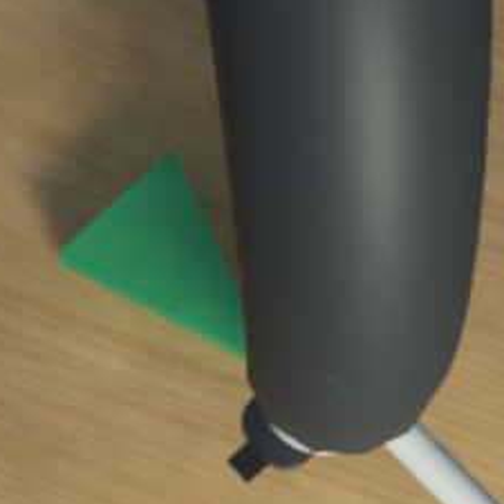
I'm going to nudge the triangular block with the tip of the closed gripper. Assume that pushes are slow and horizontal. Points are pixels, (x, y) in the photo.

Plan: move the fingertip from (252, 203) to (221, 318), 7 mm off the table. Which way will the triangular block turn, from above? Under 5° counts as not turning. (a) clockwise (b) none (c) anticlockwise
a
